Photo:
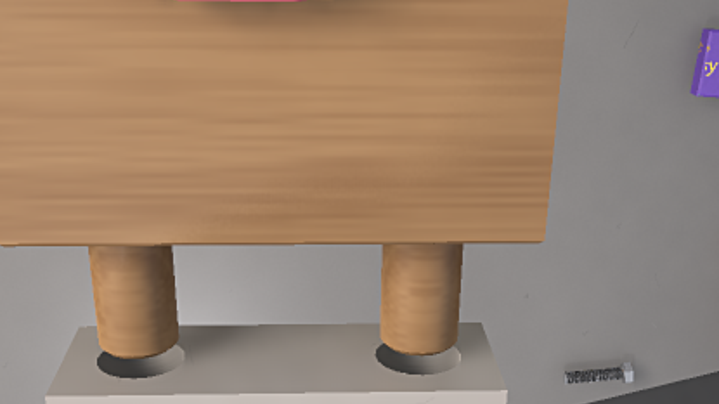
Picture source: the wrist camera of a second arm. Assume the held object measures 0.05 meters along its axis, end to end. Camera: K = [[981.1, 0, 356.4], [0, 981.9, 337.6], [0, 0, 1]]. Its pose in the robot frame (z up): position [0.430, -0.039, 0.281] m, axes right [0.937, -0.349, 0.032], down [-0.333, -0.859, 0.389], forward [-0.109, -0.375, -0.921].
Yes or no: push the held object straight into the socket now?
Yes. It's lined up and straight, so slide it straight in.

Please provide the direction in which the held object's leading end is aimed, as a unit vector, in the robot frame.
[-0.36, -0.93, -0.05]

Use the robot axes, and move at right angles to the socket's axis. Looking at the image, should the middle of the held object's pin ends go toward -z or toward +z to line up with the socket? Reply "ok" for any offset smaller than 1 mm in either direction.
ok

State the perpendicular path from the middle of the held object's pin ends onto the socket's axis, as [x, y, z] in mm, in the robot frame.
[0.0, 0.0, 0.0]

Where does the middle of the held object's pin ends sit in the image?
(280, 342)

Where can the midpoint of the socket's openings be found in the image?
(280, 356)

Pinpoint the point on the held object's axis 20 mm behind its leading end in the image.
(275, 160)

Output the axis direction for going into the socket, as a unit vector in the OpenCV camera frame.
[-0.01, 0.90, 0.43]

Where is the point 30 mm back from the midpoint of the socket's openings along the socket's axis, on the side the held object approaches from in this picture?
(273, 74)

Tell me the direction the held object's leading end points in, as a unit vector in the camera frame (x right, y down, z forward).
[-0.01, 0.90, 0.43]

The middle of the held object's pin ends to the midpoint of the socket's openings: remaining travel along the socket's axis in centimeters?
0.2 cm

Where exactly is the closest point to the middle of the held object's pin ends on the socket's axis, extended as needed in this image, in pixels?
(280, 342)

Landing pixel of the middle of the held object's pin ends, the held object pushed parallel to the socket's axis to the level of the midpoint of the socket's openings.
(280, 356)

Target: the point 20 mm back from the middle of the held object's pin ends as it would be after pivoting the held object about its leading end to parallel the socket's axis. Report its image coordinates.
(275, 160)
